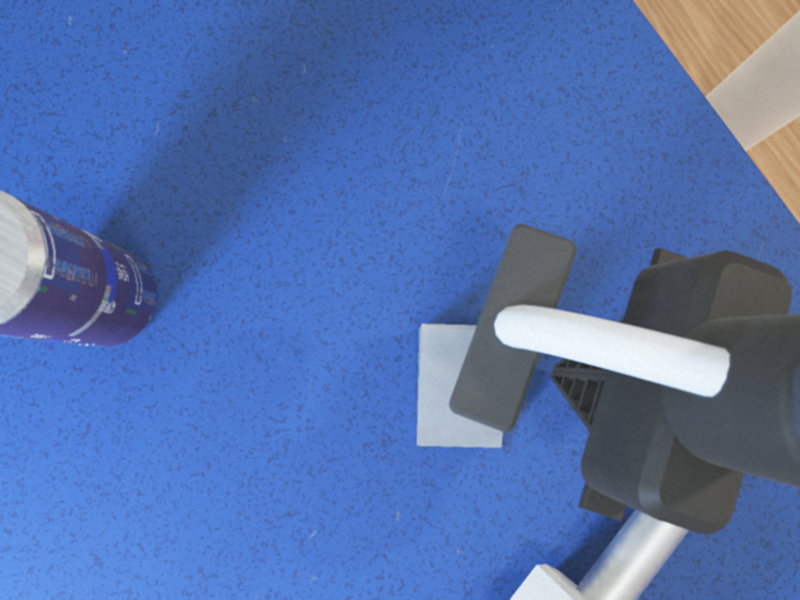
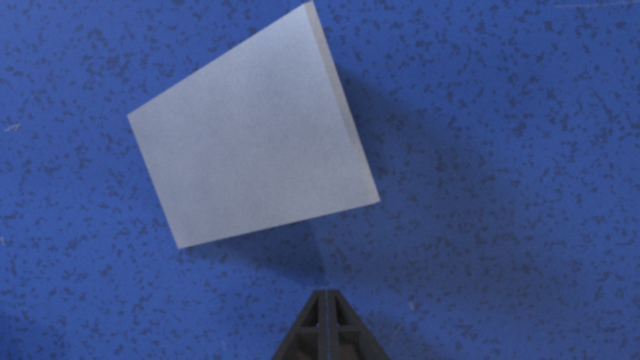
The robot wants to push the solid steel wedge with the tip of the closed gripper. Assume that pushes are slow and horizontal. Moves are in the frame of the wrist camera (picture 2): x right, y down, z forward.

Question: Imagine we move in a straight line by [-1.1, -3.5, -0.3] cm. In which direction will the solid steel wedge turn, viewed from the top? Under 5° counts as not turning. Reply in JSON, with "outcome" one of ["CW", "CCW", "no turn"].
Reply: {"outcome": "no turn"}
